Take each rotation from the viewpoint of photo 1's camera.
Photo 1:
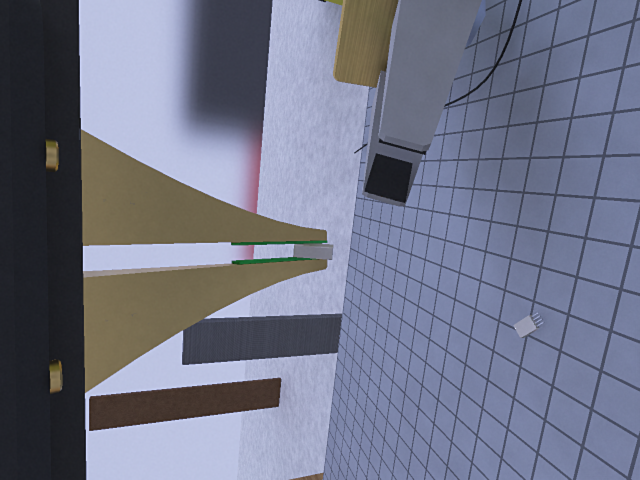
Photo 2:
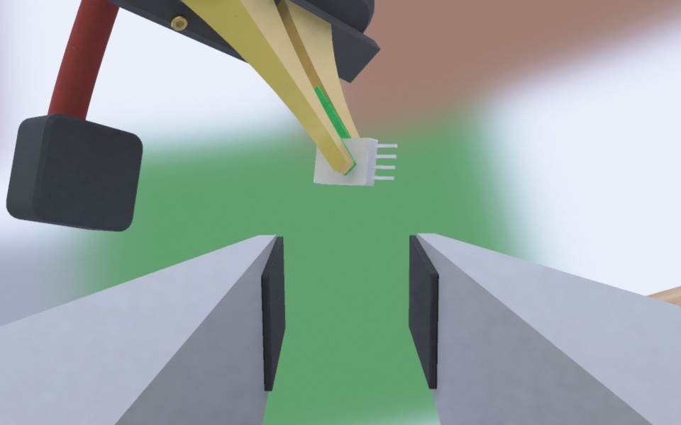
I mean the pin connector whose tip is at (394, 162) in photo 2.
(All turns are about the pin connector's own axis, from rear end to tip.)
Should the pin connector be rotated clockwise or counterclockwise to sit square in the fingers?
Counterclockwise

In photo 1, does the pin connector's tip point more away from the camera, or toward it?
Away
